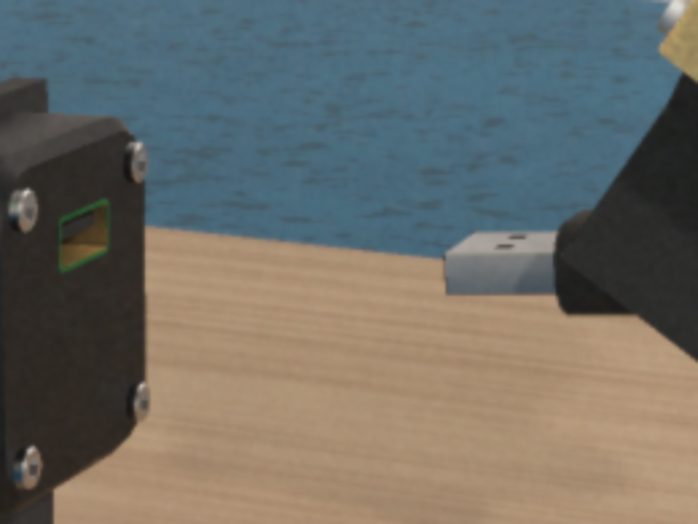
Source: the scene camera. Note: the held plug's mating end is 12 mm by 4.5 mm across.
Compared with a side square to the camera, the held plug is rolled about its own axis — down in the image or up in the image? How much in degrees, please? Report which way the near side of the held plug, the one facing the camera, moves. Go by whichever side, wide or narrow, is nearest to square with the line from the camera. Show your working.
Across its tip, its midline runs from [458, 242] to [461, 285]
Square to the camera, that would run from [459, 242] to [459, 285]
So it's rolled about 11° down in the image
So: down, 11°

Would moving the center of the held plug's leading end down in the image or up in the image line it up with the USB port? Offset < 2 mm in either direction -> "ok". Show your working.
Tip at [459, 264], USB port at [83, 235]
Gap along the axis ≈ 42.7 mm
Pushed straight in, it lands at [80, 240]
Its miss has a component of 5.0 px down in the image
Scale that way ≈ 9.31 px/mm
Offset = 5.0 / 9.31 = 0.5 mm
So: ok

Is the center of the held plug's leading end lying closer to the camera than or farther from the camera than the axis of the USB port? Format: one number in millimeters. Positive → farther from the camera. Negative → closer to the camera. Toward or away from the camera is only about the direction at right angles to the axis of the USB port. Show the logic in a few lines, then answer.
Tip at [459, 264], USB port at [83, 235]
Gap along the axis ≈ 42.7 mm
Pushed straight in, it lands at [80, 240]
Its miss has a component of 3.0 px closer to the camera
Scale that way ≈ 3.66 px/mm
Offset = 3.0 / 3.66 = 0.8 mm
So: -0.8

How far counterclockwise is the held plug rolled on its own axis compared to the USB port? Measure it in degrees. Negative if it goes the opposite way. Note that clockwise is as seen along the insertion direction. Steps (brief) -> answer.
Across its tip, its midline runs from [458, 242] to [461, 285]
Matched to the USB port, that would run from [458, 242] to [461, 285]
So it's rolled about 0°
So: 0

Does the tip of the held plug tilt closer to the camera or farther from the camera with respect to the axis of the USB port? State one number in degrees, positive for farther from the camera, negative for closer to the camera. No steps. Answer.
-1

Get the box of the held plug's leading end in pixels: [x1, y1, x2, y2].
[442, 232, 476, 296]

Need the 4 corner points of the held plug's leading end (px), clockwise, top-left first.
[442, 253], [473, 232], [476, 274], [445, 296]

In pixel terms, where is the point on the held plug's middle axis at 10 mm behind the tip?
[552, 262]

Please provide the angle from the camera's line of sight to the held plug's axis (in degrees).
74°

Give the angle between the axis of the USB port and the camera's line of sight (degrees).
67°
